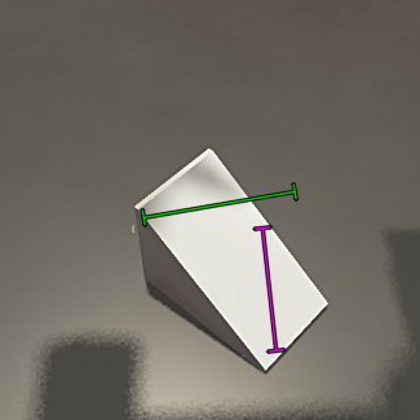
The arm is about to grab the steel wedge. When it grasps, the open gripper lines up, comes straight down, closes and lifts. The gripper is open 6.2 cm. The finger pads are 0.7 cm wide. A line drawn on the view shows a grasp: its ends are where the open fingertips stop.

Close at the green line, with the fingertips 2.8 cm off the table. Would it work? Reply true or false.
false
